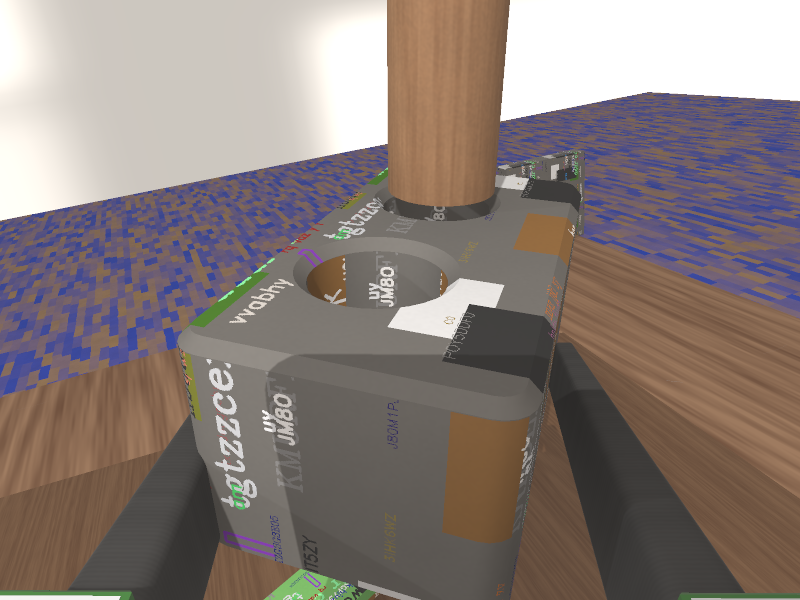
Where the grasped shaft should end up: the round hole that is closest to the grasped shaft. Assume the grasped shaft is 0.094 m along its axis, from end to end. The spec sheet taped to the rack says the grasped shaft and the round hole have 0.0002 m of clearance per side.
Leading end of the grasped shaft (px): (441, 188)
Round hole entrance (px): (437, 198)
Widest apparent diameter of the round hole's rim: 108 px
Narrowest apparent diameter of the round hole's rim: 35 px
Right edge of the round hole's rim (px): (491, 200)
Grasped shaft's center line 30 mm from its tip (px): (446, 38)
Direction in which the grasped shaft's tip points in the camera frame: [0.00, 0.88, 0.48]
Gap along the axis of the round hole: 0.2 cm
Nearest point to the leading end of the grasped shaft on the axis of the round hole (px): (437, 189)
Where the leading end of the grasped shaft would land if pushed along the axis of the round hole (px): (440, 198)
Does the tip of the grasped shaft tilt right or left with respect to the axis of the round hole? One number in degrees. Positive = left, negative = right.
-1
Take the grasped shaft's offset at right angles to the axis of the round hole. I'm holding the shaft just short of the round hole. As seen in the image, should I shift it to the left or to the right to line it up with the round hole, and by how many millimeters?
To the left, 1 mm
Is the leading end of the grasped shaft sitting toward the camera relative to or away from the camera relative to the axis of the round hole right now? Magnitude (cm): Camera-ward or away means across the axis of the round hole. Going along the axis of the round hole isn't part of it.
Away, 0.1 cm
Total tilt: 1°
